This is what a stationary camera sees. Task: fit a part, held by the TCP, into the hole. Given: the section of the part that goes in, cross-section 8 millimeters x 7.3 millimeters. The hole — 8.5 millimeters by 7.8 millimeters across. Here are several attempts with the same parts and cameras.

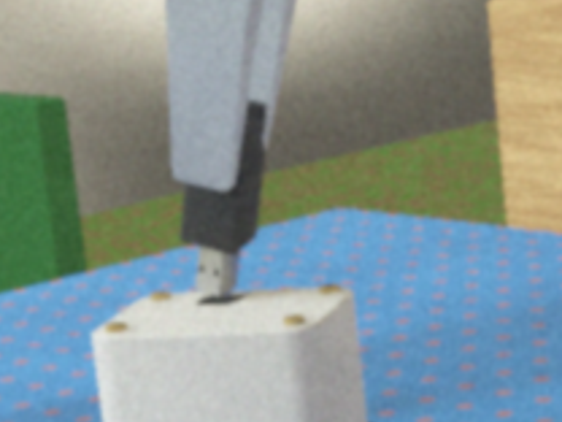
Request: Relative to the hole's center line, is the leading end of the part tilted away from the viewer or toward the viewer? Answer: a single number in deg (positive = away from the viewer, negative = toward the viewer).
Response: 15

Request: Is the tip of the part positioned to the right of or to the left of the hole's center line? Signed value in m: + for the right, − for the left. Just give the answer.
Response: -0.0009
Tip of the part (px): (213, 287)
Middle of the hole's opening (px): (219, 300)

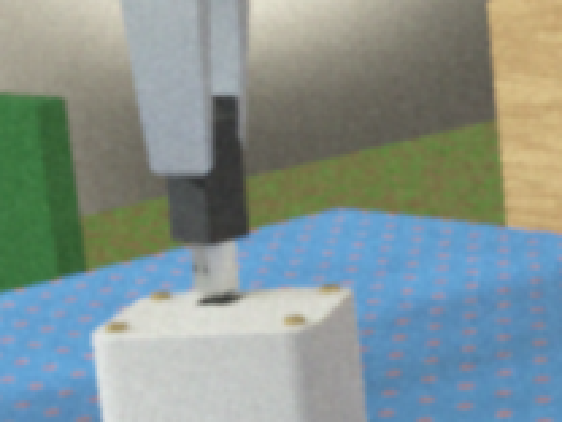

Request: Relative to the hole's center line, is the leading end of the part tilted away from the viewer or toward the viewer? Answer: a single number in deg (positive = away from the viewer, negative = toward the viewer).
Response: 2

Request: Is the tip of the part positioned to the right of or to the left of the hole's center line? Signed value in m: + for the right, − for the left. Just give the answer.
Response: -0.0008
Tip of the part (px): (214, 290)
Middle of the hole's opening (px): (219, 300)

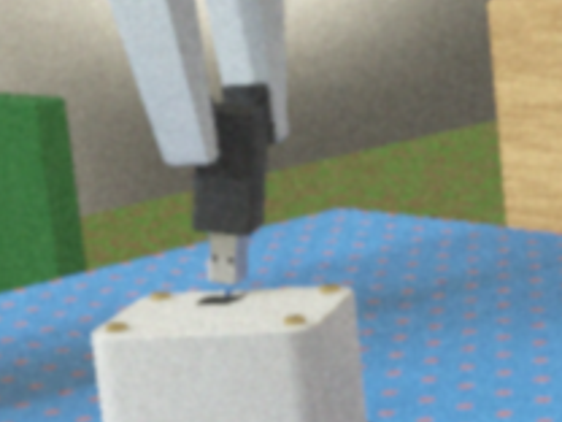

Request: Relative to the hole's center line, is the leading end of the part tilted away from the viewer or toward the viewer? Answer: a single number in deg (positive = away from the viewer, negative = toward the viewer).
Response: 4

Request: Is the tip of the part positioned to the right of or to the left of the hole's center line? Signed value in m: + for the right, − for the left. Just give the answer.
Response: 0.0019
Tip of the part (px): (226, 279)
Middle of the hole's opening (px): (219, 300)

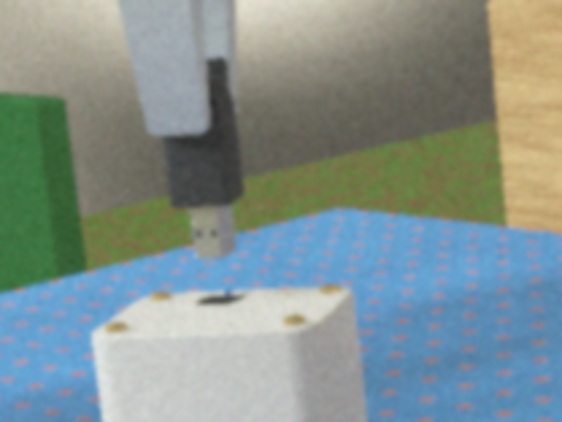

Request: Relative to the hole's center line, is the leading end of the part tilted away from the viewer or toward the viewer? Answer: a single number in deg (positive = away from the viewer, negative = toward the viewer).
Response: 0

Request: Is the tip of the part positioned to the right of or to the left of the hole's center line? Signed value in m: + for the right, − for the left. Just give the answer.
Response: 0.0000
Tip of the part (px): (214, 255)
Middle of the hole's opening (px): (219, 300)

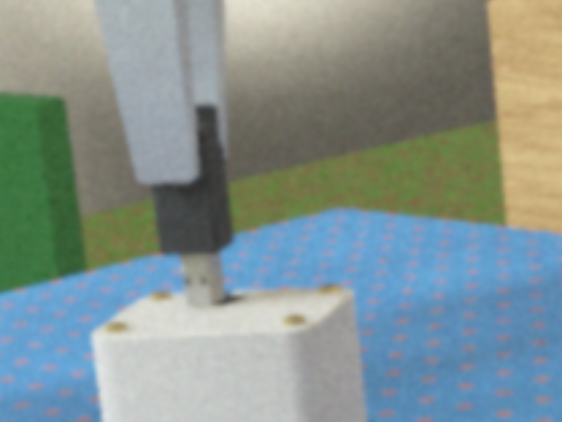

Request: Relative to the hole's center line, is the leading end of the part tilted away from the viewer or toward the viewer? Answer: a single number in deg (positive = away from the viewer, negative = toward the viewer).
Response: 0

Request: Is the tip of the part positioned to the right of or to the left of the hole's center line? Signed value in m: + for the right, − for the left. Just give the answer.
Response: -0.0035
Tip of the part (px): (204, 302)
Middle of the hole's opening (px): (219, 300)

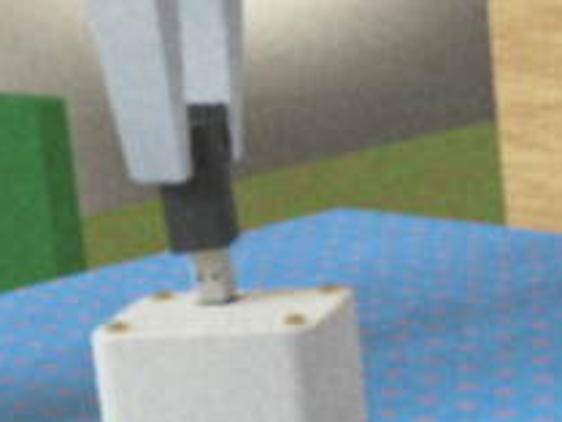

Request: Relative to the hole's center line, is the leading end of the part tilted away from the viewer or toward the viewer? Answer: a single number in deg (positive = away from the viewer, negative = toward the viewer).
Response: -2

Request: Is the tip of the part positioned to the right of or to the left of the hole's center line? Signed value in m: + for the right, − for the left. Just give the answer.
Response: -0.0007
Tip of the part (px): (216, 299)
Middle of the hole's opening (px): (219, 300)

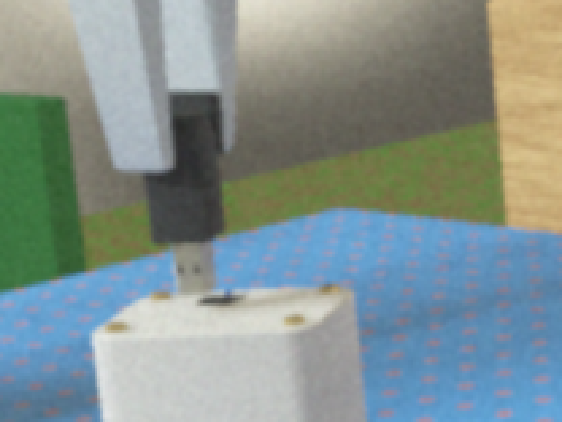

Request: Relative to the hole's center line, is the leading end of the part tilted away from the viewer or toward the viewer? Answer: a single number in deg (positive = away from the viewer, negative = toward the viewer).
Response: 0

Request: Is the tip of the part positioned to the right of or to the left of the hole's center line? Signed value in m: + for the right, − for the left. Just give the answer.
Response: -0.0049
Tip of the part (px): (195, 292)
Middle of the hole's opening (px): (219, 300)

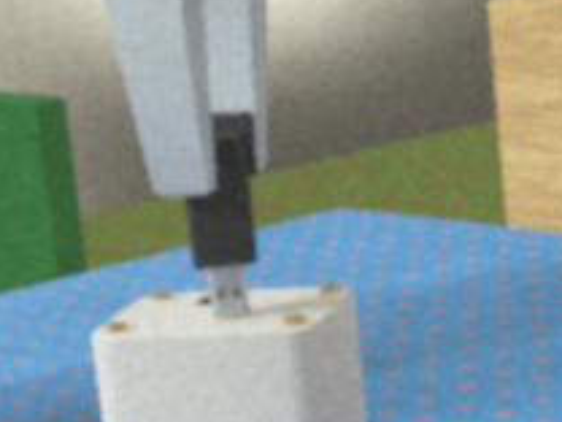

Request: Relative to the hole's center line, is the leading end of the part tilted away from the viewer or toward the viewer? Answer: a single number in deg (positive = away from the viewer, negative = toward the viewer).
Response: 0

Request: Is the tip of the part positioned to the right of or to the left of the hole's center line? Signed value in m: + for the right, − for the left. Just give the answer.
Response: 0.0021
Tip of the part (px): (231, 315)
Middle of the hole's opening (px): (219, 300)
